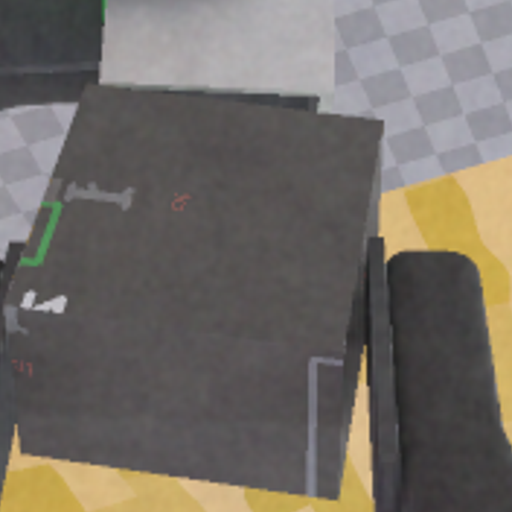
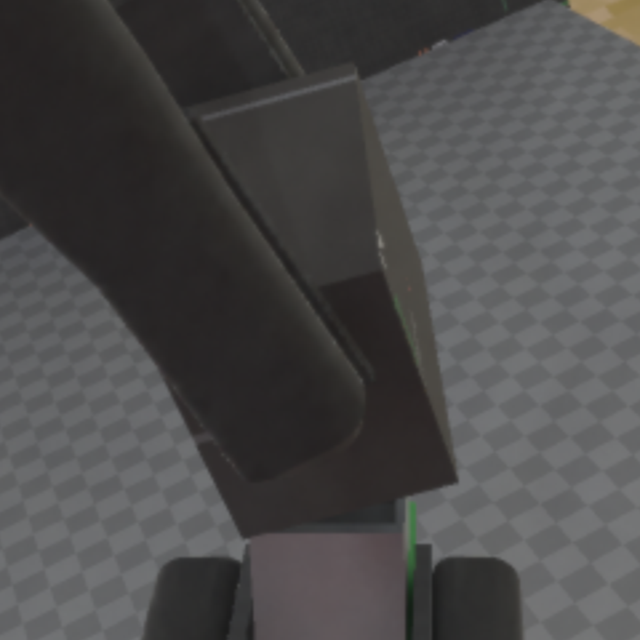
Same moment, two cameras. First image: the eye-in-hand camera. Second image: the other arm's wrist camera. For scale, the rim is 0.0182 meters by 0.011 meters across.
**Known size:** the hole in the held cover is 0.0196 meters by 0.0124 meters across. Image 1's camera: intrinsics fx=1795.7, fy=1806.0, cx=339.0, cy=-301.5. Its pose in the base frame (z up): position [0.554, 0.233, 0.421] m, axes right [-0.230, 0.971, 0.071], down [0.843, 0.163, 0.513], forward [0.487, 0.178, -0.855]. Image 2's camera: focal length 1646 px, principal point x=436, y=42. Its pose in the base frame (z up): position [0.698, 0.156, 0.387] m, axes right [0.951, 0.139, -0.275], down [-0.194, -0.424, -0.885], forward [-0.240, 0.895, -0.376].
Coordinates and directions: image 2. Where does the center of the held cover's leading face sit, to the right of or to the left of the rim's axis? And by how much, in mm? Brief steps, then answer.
Leading end at x=339, y=394, rim at x=333, y=451
Gap along the axis ≈ 3.9 mm
Pushed straight on, it lands at x=341, y=436
Its miss has a component of 7.8 px right
Scale that way ≈ 13.13 px/mm
Offset = 7.8 / 13.13 = 0.6 mm
Final answer: 0.6 mm right
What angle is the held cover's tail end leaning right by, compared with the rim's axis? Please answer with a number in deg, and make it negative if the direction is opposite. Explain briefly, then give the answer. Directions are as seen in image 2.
Leading end at x=339, y=394
20 mm back along its center line: x=261, y=200
If it were straight, that would be at x=332, y=162
The difference has a component of 71.6 px left
At about 14.36 px/mm, that's 71.6 / 14.36 = 5.0 mm
Its tail end leans asin(5.0 / 20) = 14° that way, so its leading end points right
Final answer: -14
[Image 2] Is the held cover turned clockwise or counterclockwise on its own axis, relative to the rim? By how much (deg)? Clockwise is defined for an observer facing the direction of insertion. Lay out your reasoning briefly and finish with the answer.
Across its leading end, its midline runs from x=240, y=420 to x=440, y=367
Matched to the rim, that would run from x=240, y=412 to x=441, y=375
So it's rolled about 6° counterclockwise
Final answer: 6° counterclockwise
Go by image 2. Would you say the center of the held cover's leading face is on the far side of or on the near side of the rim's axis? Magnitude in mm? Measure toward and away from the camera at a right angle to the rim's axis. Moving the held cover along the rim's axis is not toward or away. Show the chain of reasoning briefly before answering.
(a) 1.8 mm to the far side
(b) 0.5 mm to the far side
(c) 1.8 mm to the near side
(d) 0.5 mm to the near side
Image 2: leading end at x=339, y=394, rim at x=333, y=451
Image 1: leading end at x=235, y=172, rim at x=214, y=124
Let g be the gap along the axis, d the offset away from image 2's camera, and s the offset to the right in image 2
s ≈ 0.6 mm
In image 2 it looks 4.2 mm out along the axis: 0.78 g + 0.62 d = 4.2
In image 1 it looks 1.8 mm across the axis (right is positive): 1.0 d + 0.04 s = 1.8
Solving: g = 4.0 mm, d = 1.8 mm
Final answer: a
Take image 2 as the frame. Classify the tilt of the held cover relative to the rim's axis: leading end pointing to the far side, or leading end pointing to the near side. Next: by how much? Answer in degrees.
10° to the far side
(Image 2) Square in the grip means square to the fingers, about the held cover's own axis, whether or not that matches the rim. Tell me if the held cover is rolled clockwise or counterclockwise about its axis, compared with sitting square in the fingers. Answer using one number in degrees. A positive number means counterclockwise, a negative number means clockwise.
-1
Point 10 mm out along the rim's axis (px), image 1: x=210, y=242
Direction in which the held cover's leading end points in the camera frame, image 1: [0.15, -0.52, 0.84]
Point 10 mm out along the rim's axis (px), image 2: x=330, y=341
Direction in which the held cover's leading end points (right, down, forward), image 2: [0.24, 0.79, 0.57]
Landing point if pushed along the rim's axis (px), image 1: x=236, y=128
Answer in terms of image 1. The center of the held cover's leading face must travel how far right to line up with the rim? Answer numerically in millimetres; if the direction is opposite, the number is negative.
-1.8
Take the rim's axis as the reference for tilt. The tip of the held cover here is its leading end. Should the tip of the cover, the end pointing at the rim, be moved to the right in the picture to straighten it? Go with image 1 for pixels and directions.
No
